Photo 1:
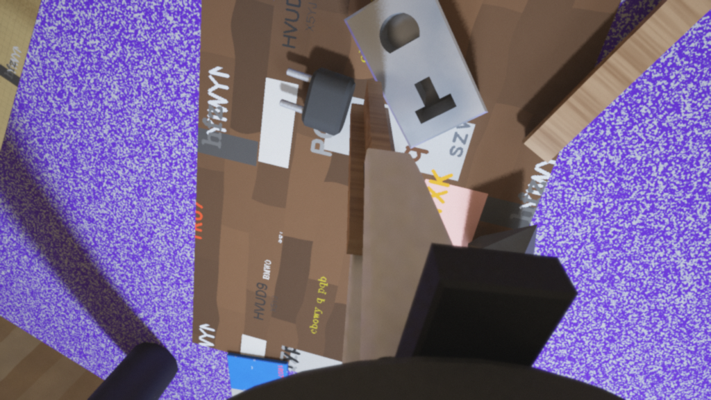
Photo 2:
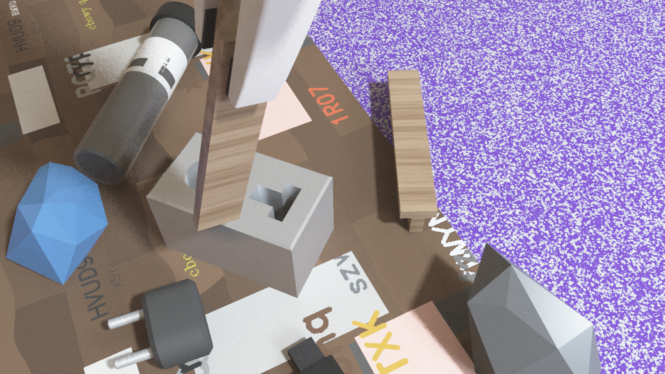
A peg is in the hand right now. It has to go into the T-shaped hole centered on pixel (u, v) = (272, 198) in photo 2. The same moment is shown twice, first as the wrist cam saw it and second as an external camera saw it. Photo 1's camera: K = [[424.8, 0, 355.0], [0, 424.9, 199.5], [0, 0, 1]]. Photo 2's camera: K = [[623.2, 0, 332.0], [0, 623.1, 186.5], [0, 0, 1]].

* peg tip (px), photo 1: (371, 99)
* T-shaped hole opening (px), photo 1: (430, 98)
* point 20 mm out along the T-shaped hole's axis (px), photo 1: (429, 105)
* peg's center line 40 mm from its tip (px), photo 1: (374, 137)
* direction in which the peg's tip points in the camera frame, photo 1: [0.00, -0.57, 0.82]
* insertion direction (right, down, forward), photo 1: [0.17, -0.39, 0.90]
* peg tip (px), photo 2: (210, 206)
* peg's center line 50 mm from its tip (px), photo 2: (223, 128)
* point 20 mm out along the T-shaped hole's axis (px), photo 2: (267, 168)
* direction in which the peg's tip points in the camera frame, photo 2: [-0.24, 0.55, 0.80]
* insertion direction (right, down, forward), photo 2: [0.01, 0.61, 0.79]
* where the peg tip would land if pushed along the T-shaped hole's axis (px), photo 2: (216, 227)
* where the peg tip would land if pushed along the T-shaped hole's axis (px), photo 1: (375, 93)
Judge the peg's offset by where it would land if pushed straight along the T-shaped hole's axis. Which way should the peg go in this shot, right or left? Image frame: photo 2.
It should go right.
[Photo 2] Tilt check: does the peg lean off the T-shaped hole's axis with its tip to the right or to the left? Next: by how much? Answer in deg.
left, 14°
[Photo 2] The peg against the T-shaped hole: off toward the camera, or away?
toward the camera
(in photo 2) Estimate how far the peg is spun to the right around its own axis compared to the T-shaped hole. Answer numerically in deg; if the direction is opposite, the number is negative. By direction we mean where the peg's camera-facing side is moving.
-39
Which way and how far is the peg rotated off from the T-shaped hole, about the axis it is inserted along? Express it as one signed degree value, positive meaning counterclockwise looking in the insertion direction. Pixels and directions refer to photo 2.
-39°
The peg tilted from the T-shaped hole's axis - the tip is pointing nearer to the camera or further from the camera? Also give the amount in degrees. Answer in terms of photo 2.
further, 7°
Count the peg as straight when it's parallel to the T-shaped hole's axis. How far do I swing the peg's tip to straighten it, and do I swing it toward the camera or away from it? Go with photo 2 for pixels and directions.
7°, toward the camera
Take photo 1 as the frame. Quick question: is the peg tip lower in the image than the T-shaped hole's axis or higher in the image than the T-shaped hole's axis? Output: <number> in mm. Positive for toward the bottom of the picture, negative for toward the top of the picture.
-1.3
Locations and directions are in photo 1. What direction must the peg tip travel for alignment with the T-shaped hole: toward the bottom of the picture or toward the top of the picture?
down
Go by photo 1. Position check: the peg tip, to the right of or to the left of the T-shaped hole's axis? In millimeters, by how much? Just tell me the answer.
left, 27.1 mm
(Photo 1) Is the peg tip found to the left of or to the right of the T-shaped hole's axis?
left
